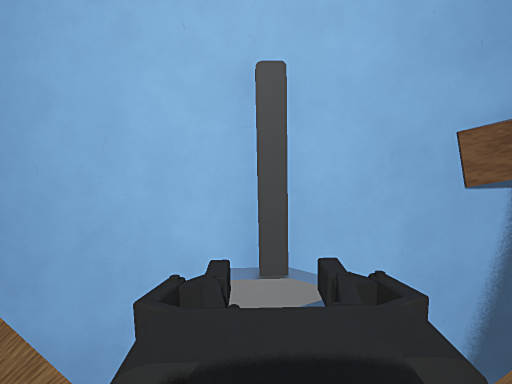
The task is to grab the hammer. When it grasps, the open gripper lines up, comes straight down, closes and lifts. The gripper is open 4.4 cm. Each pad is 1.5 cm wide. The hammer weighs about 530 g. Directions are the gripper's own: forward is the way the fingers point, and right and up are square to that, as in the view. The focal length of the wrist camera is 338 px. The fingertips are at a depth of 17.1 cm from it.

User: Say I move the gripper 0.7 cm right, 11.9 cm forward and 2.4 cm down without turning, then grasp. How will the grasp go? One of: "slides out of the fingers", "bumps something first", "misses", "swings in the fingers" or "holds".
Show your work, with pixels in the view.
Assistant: Open fingertips: (248, 249) and (299, 248)
Their height above the table: 1.1 cm
Way in: clear.
The fingers overlap it by 0.9 cm from their tips.
Width at the pads: 2.3 cm
Once gripped, the pads press on it head-on.
Weight: about 530 g
Center of mass: (269, 276), 2.5 cm horizontally from the middle of where it's gripped
The pads can hold that.
Answer: holds

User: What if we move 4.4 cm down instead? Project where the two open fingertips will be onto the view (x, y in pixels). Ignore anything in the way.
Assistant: (232, 356) and (316, 355)

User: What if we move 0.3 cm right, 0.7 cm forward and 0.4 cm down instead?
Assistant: (238, 278) and (321, 277)

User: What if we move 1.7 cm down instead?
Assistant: (231, 307) and (316, 305)

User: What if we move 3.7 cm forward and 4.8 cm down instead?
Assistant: (236, 325) and (305, 323)
